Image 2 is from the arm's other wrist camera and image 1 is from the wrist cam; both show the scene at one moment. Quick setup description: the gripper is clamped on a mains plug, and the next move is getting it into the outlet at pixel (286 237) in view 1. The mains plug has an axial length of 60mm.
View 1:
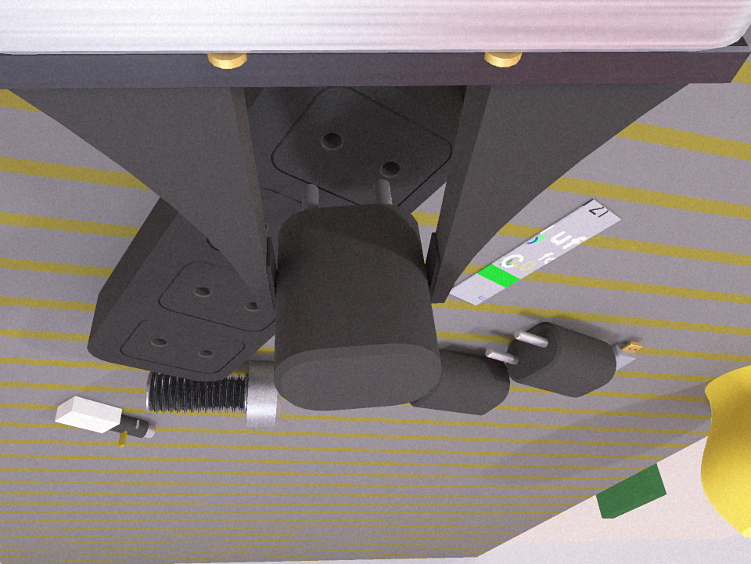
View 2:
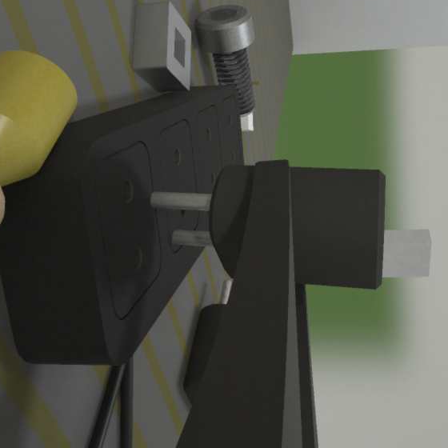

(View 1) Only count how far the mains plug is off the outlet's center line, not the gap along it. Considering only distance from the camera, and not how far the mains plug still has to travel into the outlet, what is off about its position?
It is too close to the camera

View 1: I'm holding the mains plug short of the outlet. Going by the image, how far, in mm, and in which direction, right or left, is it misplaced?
17.2 mm, right

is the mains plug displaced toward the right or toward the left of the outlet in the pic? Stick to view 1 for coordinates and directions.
toward the right

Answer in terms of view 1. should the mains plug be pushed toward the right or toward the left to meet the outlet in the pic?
toward the left

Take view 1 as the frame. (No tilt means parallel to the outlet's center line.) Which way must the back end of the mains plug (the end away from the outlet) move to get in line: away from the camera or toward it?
Away from the camera

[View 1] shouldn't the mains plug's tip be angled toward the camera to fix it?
yes

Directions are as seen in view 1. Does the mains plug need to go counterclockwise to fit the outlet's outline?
No

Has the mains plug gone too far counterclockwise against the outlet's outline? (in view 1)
Yes

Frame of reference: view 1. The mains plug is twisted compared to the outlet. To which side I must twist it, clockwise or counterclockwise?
Clockwise

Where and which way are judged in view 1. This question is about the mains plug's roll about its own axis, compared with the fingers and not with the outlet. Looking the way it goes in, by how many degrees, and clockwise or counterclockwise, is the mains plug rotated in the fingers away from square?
It's rotated 4° counterclockwise away from square.

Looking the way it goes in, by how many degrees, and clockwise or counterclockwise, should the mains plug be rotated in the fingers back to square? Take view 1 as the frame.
It should be rotated 4° clockwise back to square.

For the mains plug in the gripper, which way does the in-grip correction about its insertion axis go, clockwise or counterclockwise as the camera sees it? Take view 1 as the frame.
clockwise
